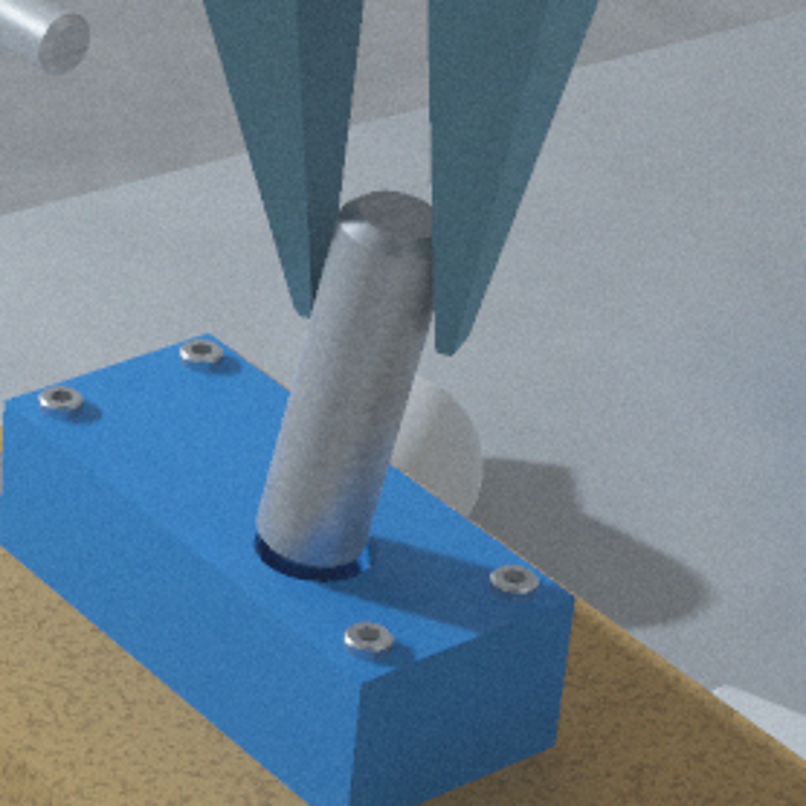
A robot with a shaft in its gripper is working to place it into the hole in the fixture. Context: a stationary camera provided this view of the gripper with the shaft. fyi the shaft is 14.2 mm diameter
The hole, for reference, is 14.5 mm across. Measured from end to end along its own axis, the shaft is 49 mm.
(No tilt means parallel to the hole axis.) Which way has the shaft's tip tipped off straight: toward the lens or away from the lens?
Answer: Away from the lens, by 1.8°.
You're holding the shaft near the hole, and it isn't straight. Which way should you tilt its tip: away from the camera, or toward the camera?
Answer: toward
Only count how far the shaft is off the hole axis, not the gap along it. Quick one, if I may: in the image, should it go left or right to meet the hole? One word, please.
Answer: right
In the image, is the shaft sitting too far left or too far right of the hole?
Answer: Left
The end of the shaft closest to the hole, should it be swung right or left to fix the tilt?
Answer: It should be swung right.
